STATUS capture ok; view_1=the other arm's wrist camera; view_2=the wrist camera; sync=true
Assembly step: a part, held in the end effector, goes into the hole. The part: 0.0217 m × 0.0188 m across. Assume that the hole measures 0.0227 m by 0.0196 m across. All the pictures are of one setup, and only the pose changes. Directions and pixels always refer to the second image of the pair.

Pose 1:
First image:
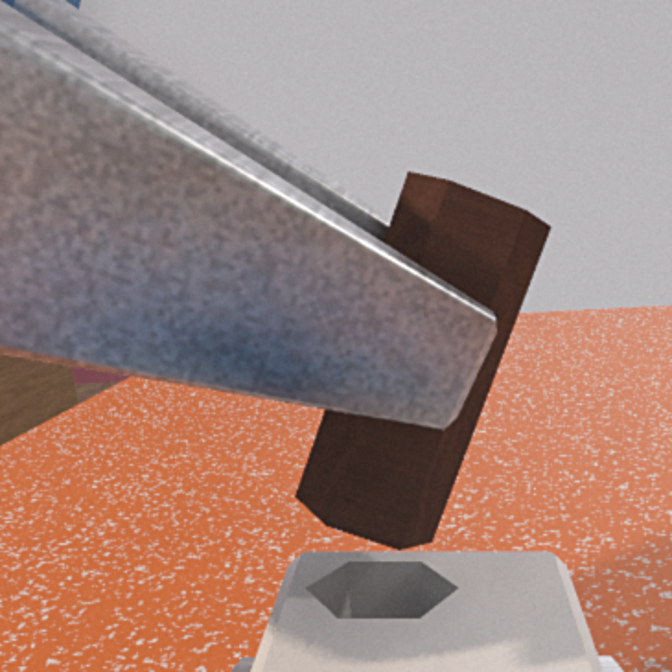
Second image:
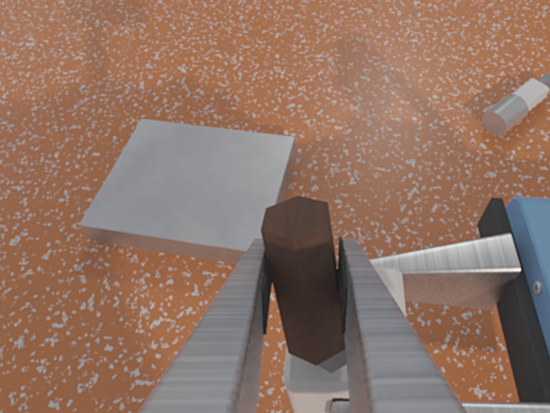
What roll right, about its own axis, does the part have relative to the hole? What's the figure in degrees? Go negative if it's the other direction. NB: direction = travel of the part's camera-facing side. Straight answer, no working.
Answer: 2
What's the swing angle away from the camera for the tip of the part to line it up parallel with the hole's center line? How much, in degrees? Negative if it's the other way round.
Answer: 21
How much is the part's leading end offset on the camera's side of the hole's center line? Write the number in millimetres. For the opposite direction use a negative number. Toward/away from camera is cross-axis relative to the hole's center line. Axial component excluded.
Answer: 2
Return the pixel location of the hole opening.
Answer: [331, 339]
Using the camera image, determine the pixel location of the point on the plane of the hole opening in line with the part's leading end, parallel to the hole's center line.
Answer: [318, 347]

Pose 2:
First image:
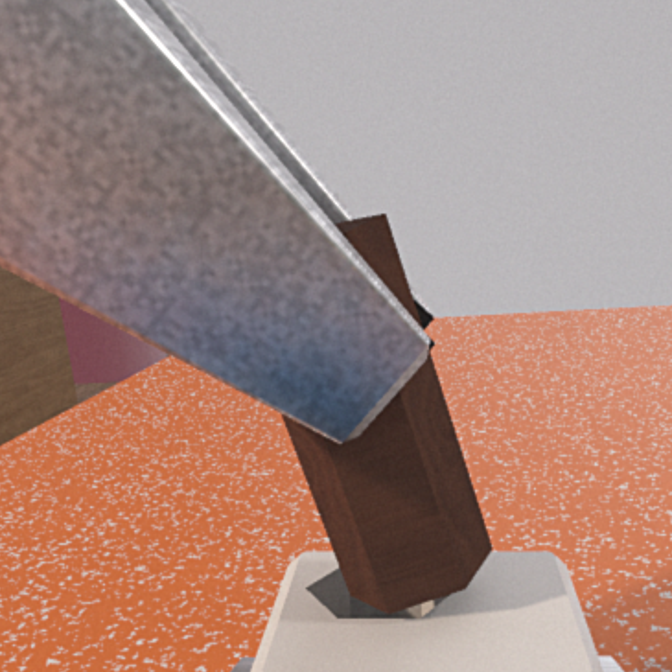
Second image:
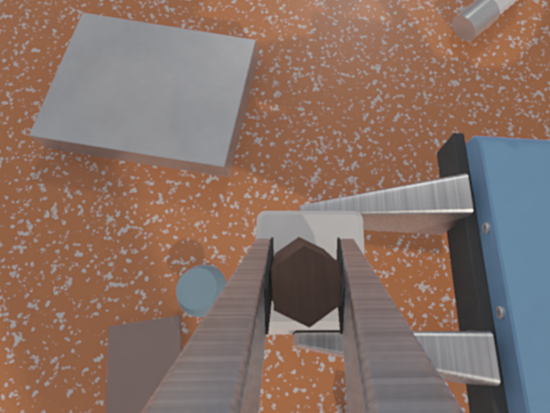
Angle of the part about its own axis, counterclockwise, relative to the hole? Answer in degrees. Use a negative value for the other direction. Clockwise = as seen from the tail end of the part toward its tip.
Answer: 5
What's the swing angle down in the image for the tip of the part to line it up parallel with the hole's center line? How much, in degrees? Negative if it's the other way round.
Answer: 17
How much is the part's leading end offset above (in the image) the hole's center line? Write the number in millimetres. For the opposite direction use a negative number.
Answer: 6
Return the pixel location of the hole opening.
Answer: [295, 283]
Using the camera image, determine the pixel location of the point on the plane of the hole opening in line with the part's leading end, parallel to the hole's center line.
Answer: [300, 267]

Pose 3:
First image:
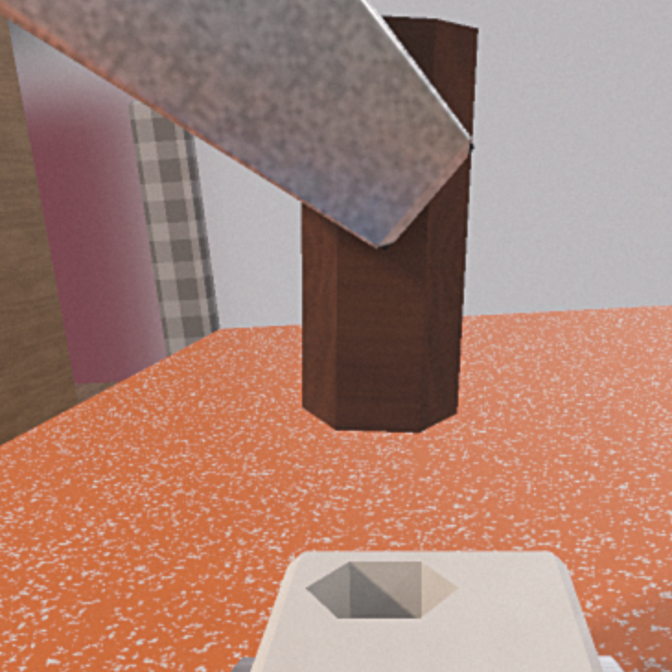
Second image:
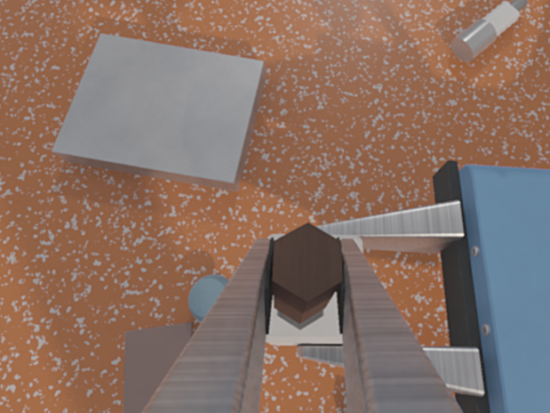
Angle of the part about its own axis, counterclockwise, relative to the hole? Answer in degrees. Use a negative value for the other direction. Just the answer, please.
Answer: 1
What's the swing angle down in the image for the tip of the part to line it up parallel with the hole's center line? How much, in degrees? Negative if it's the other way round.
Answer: -2
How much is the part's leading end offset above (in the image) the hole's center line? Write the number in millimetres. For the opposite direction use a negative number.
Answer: 0
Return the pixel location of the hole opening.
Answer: [300, 301]
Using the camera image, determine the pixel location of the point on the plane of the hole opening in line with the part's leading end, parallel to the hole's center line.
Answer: [300, 301]

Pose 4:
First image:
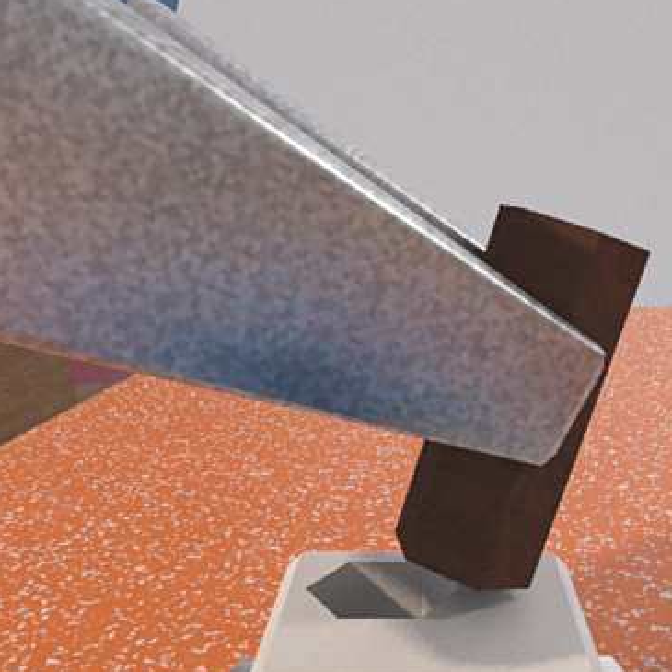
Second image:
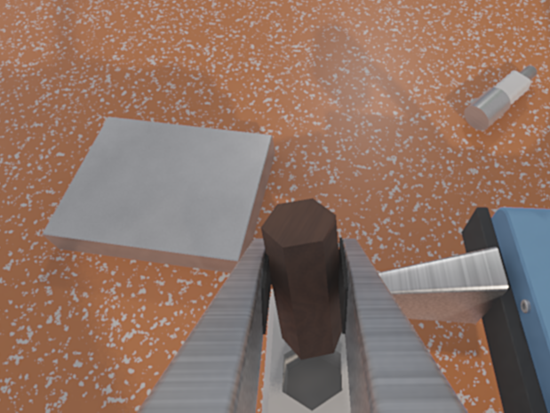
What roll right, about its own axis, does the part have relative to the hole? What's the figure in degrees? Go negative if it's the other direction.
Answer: -20
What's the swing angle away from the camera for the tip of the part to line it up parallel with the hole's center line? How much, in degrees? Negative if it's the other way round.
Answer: 18
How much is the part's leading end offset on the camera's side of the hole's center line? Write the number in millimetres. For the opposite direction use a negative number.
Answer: -11
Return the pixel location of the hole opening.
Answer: [312, 372]
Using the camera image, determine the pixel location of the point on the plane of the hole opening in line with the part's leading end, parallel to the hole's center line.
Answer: [313, 336]

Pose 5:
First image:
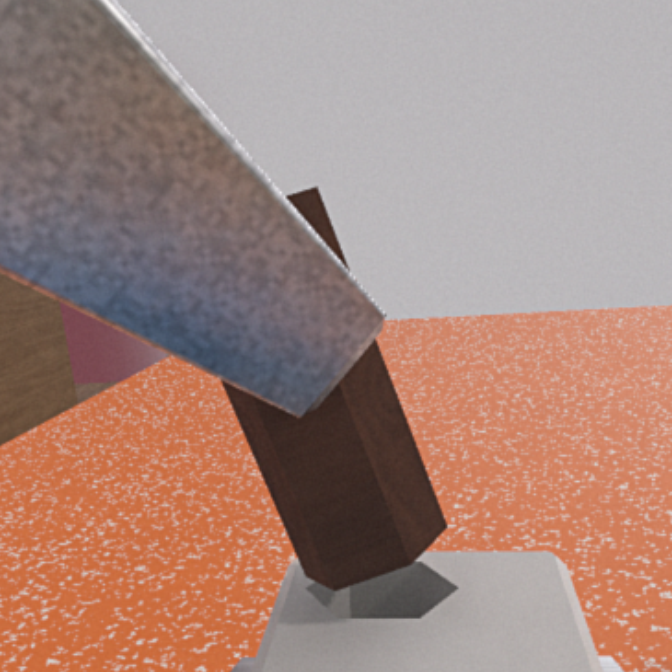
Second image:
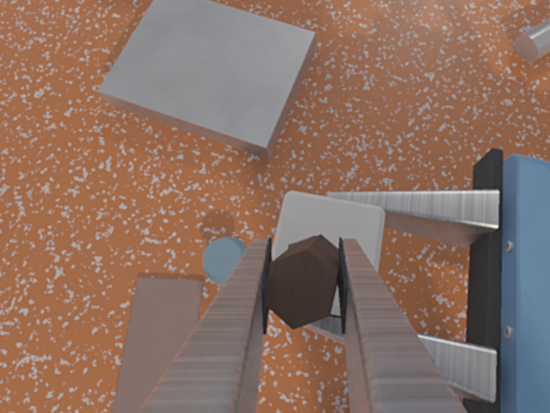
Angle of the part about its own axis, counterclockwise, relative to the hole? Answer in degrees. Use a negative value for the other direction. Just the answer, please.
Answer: 0
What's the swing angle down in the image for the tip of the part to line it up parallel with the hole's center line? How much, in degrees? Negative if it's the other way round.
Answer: 20
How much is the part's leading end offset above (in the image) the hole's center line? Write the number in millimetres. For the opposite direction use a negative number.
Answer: -1
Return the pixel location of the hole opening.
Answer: [309, 263]
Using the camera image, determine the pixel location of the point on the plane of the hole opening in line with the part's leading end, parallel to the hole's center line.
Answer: [316, 266]
